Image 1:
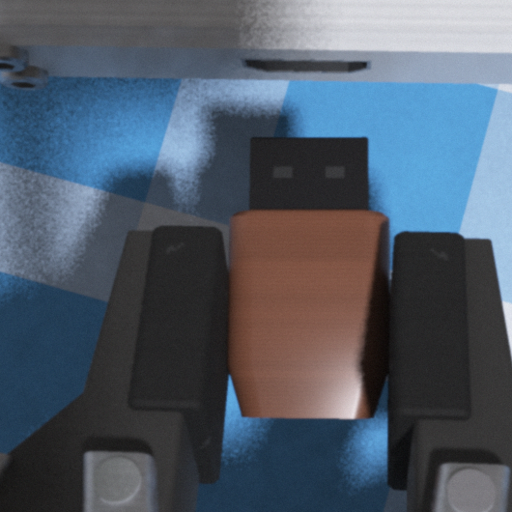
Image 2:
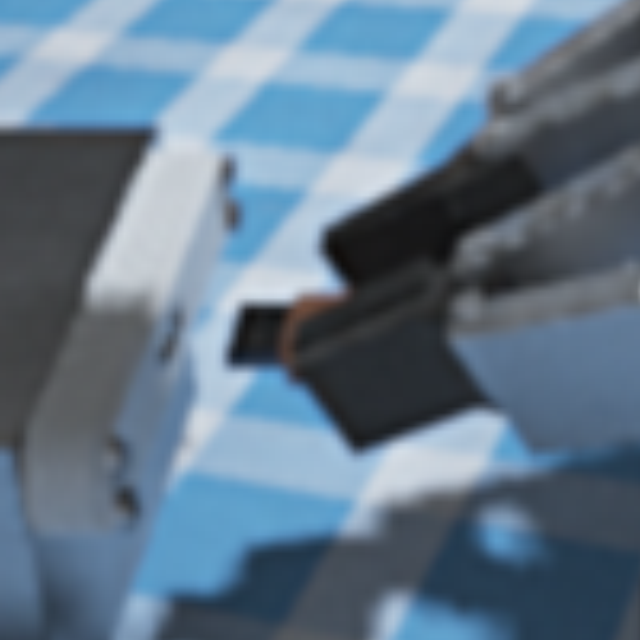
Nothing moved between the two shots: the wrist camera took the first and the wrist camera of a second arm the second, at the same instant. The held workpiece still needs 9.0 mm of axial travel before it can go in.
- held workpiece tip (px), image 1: [309, 140]
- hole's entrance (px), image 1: [306, 65]
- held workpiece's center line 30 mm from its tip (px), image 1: [308, 392]
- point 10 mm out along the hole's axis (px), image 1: [304, 147]
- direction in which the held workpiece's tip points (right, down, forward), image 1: [0.01, -0.99, 0.12]
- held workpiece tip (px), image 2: [232, 339]
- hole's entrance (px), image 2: [171, 337]
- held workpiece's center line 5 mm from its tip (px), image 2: [265, 339]
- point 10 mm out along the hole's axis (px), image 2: [237, 337]
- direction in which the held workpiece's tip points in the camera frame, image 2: [-0.99, 0.02, 0.15]
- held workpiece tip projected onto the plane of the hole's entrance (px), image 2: [173, 339]
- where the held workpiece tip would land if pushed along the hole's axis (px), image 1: [312, 67]

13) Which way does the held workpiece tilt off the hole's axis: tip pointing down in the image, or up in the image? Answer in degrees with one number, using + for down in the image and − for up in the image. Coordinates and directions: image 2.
1

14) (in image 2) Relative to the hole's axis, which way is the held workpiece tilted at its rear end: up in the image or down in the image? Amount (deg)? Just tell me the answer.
up, 1°

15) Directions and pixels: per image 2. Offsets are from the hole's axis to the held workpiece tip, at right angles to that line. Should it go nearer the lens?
Yes

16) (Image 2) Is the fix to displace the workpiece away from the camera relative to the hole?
No

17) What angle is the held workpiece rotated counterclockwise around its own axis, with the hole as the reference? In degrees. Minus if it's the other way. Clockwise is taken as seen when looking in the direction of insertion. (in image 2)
0

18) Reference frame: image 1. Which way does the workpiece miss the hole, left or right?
right

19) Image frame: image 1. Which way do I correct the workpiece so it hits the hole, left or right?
left
